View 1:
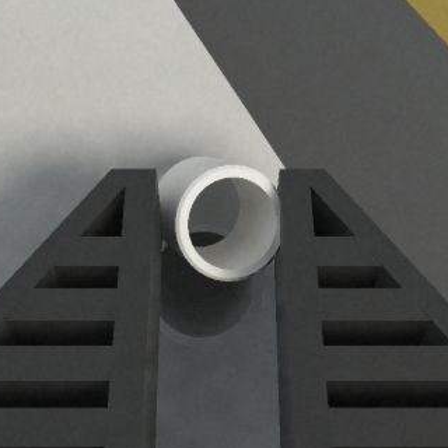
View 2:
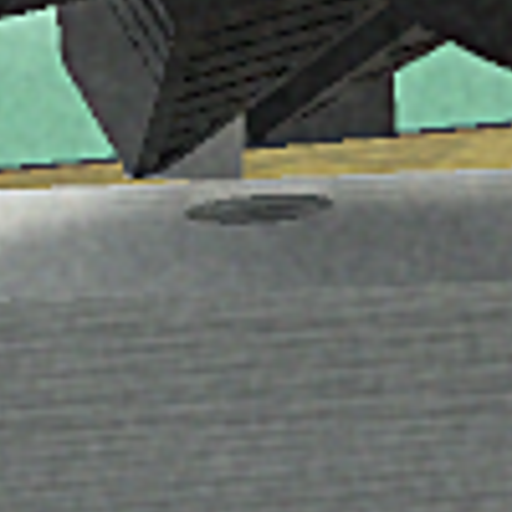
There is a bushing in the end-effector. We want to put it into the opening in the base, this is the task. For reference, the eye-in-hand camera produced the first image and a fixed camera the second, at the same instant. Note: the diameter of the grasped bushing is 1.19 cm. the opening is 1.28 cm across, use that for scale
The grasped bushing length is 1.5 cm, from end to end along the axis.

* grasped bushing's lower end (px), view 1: (201, 206)
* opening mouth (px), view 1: (202, 286)
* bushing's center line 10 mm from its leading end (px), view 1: (220, 216)
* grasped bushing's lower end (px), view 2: (183, 178)
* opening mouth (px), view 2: (259, 208)
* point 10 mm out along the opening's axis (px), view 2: (252, 107)
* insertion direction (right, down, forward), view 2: [0.07, 0.99, 0.10]
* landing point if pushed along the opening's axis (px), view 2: (184, 201)
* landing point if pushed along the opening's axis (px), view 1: (201, 203)

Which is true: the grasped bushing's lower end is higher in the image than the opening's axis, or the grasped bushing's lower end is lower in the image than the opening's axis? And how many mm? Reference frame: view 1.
9.9 mm higher

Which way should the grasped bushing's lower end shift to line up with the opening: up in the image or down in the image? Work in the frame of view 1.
down

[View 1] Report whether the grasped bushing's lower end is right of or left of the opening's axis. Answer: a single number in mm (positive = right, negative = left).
-0.2

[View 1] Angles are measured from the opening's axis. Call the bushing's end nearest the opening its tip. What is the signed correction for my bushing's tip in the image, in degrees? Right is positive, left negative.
10.5°

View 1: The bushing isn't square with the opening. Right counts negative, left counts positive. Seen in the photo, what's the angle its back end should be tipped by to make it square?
10.5°

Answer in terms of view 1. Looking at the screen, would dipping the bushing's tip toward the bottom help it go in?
No

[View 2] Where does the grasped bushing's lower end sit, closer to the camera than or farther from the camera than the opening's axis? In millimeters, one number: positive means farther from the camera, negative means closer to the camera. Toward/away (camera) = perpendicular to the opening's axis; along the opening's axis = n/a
+6.7

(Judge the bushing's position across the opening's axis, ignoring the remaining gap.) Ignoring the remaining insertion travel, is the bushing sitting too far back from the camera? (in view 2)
Yes.
